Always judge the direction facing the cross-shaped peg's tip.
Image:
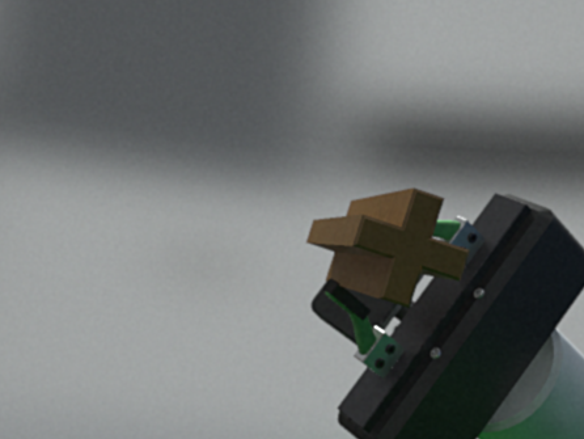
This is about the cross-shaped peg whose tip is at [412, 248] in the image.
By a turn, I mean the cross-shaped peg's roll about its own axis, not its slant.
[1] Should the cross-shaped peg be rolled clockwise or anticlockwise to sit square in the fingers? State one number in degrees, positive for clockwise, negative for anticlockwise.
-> 19.5
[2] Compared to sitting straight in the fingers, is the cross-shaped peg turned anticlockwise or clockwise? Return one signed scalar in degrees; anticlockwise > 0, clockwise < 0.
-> 19.5
